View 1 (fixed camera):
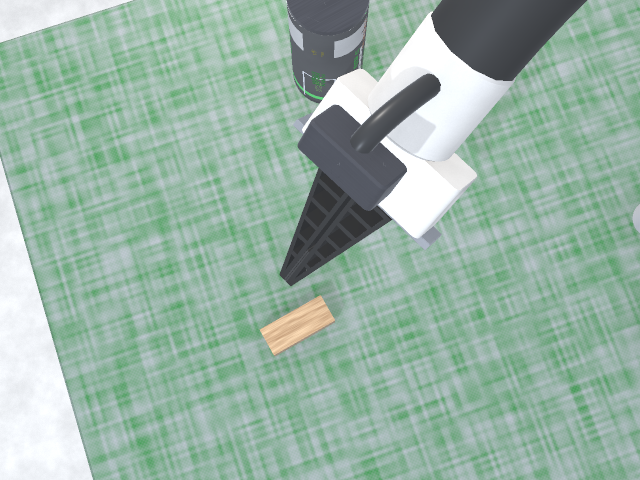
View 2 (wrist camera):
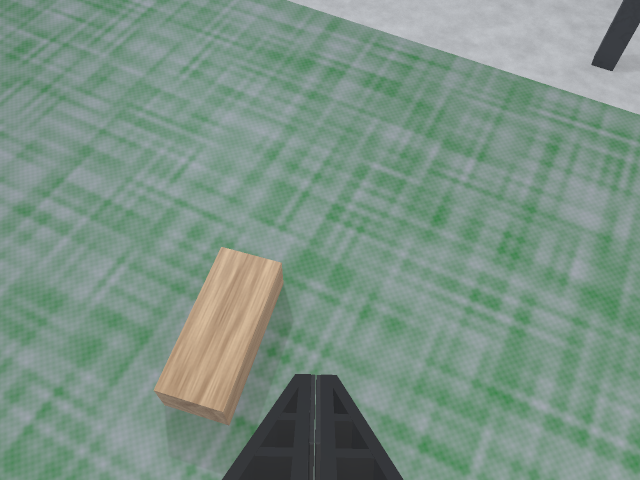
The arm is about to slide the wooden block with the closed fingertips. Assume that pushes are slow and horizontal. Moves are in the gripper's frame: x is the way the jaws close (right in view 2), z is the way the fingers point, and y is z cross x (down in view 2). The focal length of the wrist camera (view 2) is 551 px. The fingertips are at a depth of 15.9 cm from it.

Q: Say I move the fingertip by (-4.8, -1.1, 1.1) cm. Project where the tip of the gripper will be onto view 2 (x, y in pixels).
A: (158, 344)

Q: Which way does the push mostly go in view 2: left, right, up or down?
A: left

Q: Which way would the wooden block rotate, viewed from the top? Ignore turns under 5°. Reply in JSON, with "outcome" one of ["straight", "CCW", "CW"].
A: {"outcome": "CW"}
